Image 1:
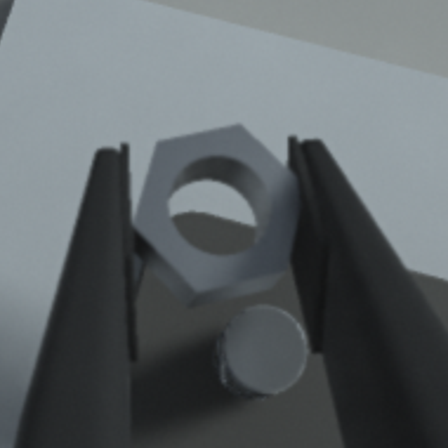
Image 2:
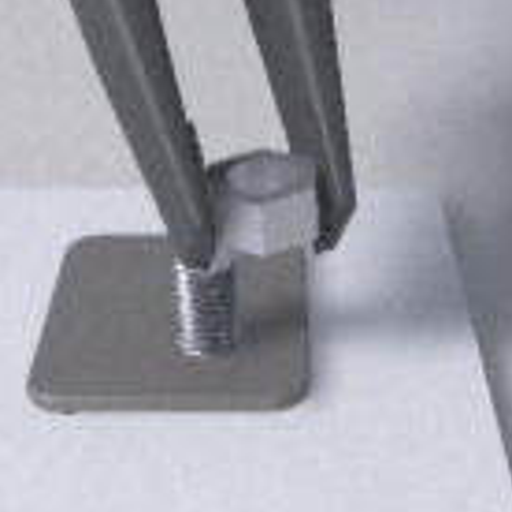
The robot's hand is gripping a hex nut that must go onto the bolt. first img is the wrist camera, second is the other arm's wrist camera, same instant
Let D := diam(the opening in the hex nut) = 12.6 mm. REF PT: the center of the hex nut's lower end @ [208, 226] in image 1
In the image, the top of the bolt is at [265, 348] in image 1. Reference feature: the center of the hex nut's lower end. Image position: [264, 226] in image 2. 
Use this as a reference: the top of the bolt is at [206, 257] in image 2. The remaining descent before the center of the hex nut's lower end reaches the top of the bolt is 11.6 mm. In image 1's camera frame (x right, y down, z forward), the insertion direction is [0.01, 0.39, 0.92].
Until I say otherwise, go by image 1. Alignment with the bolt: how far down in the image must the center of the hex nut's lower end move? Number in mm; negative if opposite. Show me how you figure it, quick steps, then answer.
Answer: Leading end at [208, 226], bolt at [265, 348]
Gap along the axis ≈ 11.6 mm
Pushed straight on, it lands at [203, 243]
Its miss has a component of 105.3 px up in the image
Scale that way ≈ 7.38 px/mm
Offset = 105.3 / 7.38 = 14.3 mm
=> 14.3
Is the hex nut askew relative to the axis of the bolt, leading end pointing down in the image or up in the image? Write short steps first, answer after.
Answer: Leading end at [208, 226]
10 mm back along its center line: [219, 204]
If it were straight, that would be at [213, 210]
The difference has a component of 5.3 px up in the image
At about 8.1 px/mm, that's 5.3 / 8.1 = 0.7 mm
Its tail end leans asin(0.7 / 10) = 4° that way, so its leading end points down in the image
=> Down
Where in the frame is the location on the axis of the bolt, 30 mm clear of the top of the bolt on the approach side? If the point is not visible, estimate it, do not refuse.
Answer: [295, 322]
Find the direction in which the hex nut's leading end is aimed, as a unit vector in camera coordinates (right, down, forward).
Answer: [-0.06, 0.45, 0.89]
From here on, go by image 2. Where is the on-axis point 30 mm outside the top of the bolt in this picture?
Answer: [200, 106]
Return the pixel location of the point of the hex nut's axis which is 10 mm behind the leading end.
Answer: [260, 176]
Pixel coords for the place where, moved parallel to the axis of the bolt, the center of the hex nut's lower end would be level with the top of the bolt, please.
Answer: [265, 283]
